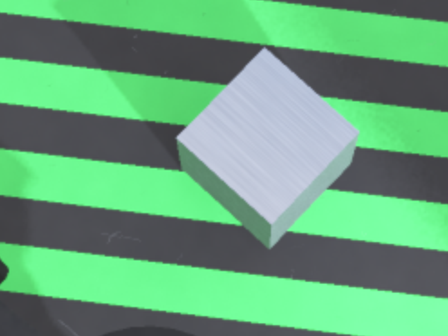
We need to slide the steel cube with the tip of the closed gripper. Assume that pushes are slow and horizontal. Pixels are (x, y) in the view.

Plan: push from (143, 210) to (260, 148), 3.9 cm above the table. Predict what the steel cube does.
It slides along with almost no turn.
